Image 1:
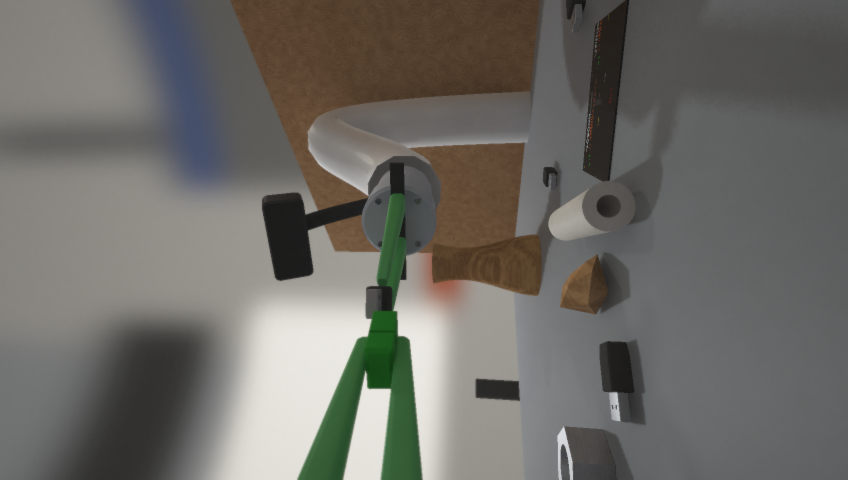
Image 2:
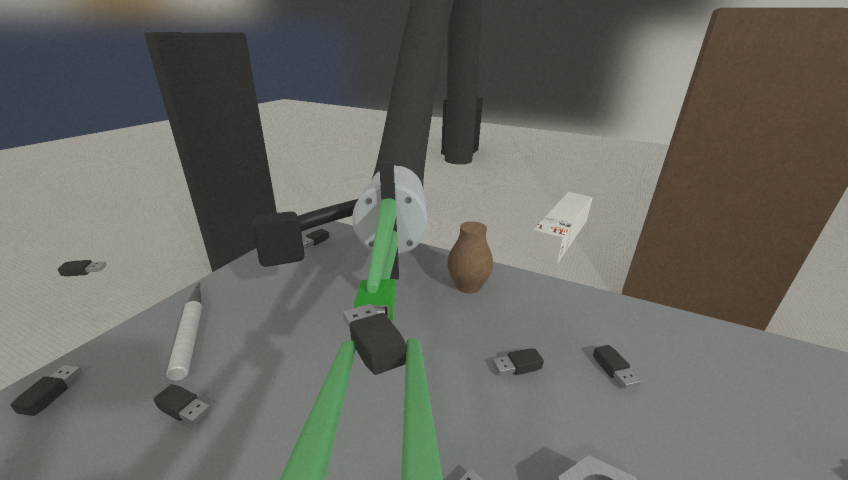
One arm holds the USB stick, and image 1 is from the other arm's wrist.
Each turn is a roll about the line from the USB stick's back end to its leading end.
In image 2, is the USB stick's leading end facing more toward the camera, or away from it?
away
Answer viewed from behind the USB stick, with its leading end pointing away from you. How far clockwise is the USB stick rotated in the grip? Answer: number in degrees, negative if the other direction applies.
+1
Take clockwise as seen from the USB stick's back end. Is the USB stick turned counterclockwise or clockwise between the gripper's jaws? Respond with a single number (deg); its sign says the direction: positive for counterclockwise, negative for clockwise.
-1
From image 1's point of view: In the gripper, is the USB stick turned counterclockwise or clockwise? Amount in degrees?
1 deg counterclockwise
